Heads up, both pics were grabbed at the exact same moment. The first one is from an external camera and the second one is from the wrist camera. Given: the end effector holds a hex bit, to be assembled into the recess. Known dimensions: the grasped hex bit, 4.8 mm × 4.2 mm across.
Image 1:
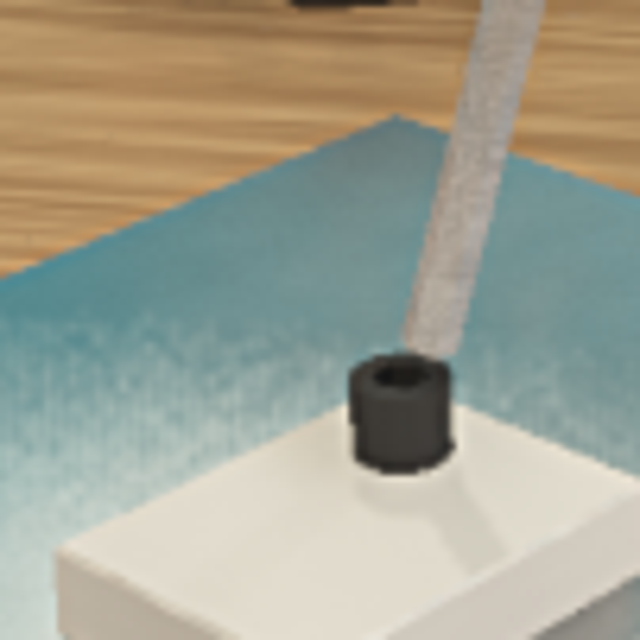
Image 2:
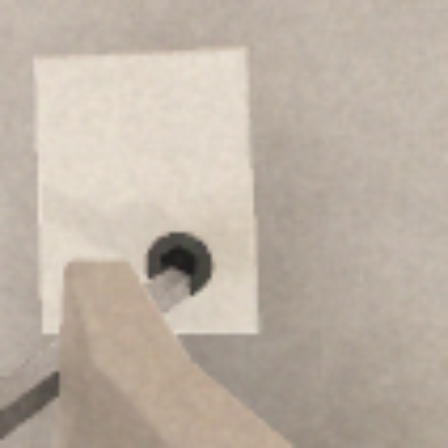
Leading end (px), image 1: x=428, y=347
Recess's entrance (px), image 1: x=400, y=375
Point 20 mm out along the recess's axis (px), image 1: x=391, y=151
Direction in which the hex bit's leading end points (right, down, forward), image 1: [-0.22, 0.92, 0.34]
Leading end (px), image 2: x=173, y=285
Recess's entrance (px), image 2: x=178, y=264
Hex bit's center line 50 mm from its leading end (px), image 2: x=55, y=368
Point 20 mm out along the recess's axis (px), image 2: x=176, y=267
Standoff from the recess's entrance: 1.9 mm
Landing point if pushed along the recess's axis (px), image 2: x=173, y=284
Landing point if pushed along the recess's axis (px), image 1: x=428, y=367
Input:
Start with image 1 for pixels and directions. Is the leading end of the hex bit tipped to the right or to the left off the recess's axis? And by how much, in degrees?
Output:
Left, 14°
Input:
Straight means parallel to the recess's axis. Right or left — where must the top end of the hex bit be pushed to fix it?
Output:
It must be pushed to the left.
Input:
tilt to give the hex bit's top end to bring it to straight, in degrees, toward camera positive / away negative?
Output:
-3°
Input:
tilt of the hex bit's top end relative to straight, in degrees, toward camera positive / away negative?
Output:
+3°
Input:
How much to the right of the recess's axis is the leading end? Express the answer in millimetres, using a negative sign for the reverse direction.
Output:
2.4
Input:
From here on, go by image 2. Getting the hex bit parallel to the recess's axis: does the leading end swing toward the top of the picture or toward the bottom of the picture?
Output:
Down
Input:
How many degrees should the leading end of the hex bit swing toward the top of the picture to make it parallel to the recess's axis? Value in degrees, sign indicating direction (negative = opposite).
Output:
-8
